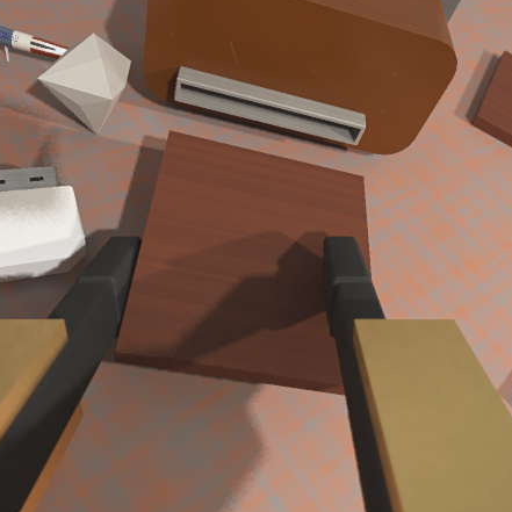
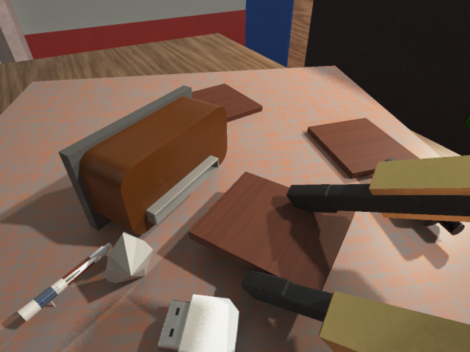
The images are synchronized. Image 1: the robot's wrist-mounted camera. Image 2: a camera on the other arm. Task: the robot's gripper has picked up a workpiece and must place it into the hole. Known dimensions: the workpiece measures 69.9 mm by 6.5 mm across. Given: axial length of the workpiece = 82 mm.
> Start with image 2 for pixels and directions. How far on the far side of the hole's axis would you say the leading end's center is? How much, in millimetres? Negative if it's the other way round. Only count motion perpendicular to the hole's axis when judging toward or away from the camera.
0.0
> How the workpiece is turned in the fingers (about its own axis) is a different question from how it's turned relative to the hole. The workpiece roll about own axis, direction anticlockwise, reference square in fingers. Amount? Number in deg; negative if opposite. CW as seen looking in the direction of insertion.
-15
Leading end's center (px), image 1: (267,160)
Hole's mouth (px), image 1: (271,114)
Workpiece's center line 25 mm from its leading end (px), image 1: (264,213)
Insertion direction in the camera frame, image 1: [0.04, -0.81, 0.58]
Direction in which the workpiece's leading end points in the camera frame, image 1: [0.04, -0.81, 0.58]
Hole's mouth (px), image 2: (190,188)
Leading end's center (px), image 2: (220,201)
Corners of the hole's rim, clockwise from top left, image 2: (156,215), (217,160), (217,167), (158,222)
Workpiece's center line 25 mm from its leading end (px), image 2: (251,215)
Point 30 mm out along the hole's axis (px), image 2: (225,203)
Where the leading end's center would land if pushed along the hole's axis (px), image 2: (190,188)
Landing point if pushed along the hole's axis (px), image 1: (271,114)
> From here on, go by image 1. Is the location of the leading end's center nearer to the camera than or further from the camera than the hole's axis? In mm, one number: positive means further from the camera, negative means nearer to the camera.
0.1
